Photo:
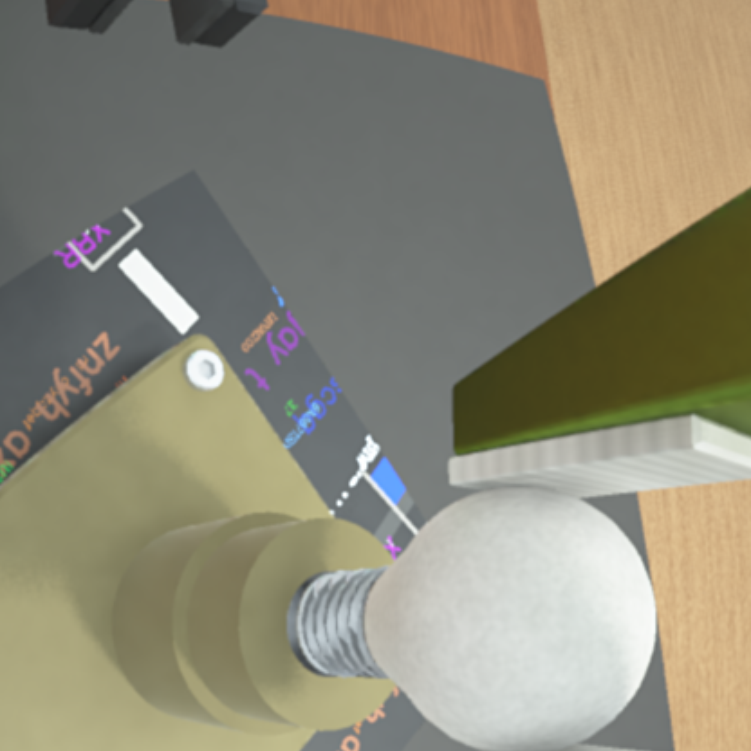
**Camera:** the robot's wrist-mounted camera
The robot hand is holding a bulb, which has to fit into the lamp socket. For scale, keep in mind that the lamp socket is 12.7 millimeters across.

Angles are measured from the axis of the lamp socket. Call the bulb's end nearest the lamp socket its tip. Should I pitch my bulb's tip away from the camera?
Yes.

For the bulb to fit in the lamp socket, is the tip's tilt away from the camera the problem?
No

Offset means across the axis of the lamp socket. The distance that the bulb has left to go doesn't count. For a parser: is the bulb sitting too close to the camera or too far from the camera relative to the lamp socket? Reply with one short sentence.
It is too close to the camera.

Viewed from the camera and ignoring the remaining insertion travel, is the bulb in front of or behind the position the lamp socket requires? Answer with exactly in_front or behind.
in_front

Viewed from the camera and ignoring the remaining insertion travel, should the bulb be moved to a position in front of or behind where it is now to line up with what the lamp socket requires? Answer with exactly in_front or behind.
behind
